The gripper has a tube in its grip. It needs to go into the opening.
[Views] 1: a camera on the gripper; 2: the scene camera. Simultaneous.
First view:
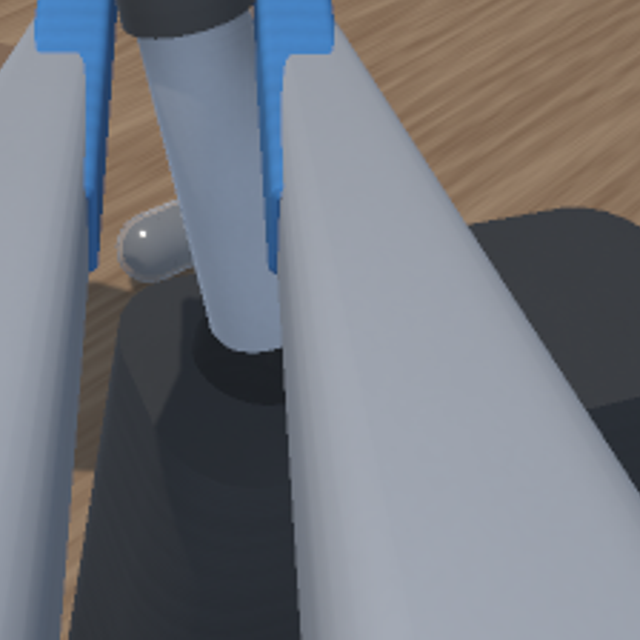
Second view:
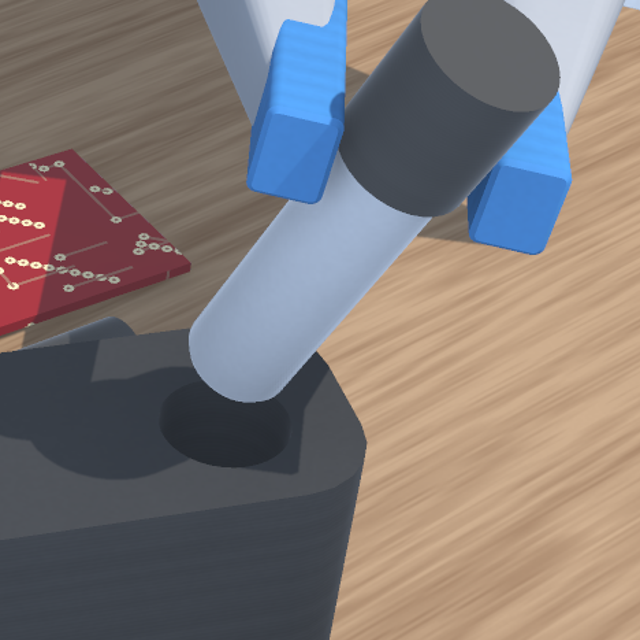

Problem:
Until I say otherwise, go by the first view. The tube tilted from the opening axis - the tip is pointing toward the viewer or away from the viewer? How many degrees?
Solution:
8° toward
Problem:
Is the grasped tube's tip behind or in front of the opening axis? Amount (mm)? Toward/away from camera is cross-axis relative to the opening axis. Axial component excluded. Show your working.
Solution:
The first view: tip at x=266, y=321, opening at x=256, y=352
The second view: tip at x=234, y=359, opening at x=225, y=422
Let g be the gap along the axis, d the offset away from the first view's camera, and s the offset to the right in the first view
s ≈ 0.3 mm
In the first view it looks 3.1 mm out along the axis: 0.72 g + 0.69 d = 3.1
In the second view it looks 6.5 mm out along the axis: 0.76 g - 0.64 d + 0.11 s = 6.5
Solving: g = 6.5 mm, d = -2.3 mm
Final answer: 2.3 mm in front
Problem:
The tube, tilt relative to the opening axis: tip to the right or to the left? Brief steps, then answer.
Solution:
Tip at x=266, y=321
30 mm back along its center line: x=199, y=49
If it were straight, that would be at x=318, y=76
The difference has a component of 123.5 px to the left
At about 10.51 px/mm, that's 123.5 / 10.51 = 11.8 mm
Its back end leans asin(11.8 / 30) = 23° that way, so its tip points to the right
Final answer: Right
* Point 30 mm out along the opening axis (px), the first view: x=306, y=117
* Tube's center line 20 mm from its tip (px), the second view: x=327, y=247
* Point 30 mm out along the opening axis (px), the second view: x=257, y=184
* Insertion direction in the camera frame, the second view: [-0.03, 0.76, 0.65]
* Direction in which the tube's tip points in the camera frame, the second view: [-0.36, 0.52, 0.78]
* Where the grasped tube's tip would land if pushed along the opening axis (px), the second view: x=227, y=408
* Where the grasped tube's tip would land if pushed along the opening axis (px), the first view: x=256, y=369
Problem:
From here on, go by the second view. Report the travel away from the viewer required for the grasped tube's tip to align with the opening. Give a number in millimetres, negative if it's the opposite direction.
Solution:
-2.4
